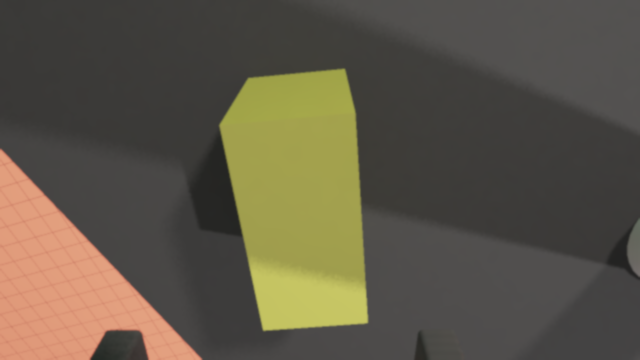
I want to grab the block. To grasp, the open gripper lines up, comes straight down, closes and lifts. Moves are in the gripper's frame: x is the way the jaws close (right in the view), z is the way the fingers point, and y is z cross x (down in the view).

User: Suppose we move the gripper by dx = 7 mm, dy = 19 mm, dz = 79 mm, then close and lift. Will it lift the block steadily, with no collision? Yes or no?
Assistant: Yes
